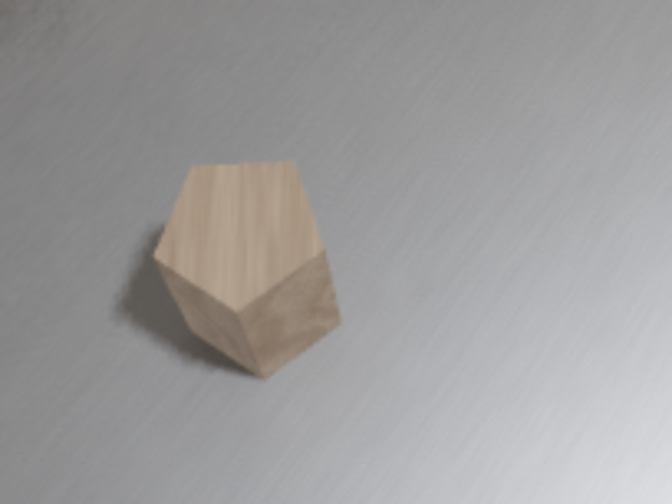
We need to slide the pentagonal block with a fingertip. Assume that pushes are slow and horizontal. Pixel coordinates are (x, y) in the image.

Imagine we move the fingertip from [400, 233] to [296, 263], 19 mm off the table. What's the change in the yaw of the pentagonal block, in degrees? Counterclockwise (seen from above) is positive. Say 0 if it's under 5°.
0
